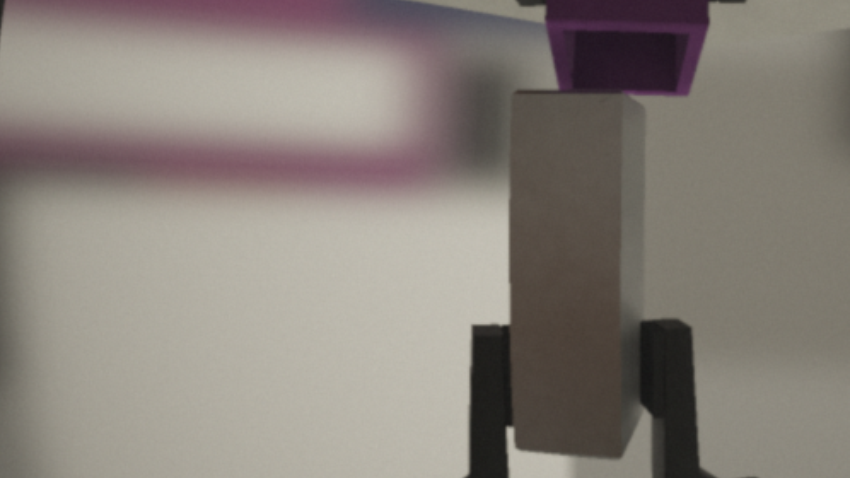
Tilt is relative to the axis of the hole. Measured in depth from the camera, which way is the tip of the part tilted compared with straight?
Toward the camera
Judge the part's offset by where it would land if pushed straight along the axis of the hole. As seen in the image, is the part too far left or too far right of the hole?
Too far left
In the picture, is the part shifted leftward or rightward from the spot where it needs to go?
It's shifted leftward.
